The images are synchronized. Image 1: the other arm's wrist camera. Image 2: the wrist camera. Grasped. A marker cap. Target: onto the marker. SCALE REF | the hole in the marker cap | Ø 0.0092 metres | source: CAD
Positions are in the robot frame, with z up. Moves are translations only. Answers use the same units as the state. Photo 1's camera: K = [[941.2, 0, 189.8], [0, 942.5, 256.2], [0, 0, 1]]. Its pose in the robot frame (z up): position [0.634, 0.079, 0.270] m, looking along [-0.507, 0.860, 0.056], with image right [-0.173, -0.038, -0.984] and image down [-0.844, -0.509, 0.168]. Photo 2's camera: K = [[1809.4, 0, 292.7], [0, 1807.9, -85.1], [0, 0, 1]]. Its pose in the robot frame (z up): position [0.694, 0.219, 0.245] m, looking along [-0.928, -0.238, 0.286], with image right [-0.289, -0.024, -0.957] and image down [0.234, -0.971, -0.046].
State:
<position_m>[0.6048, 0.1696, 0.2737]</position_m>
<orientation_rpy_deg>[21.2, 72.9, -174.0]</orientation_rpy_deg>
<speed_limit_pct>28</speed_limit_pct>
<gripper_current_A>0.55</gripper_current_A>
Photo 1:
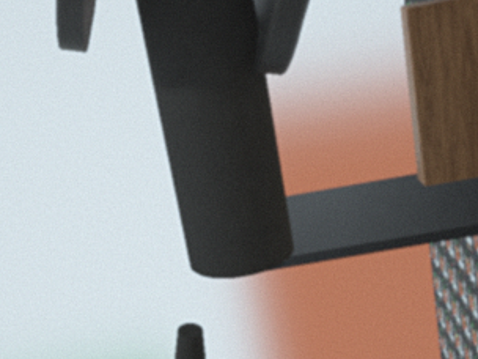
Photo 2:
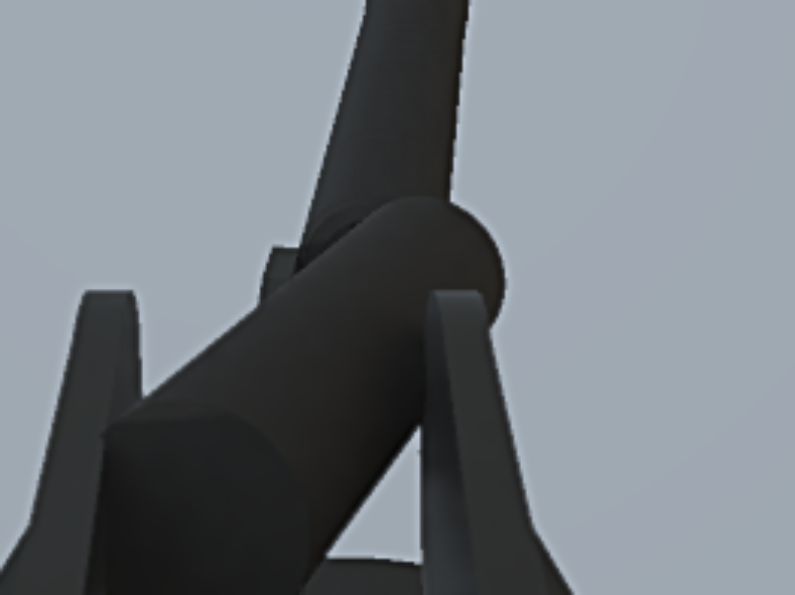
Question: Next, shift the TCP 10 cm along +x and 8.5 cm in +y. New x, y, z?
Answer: [0.7048, 0.2546, 0.2737]
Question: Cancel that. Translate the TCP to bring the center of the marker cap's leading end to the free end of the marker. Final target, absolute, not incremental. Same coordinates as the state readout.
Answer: [0.6043, 0.1588, 0.2798]
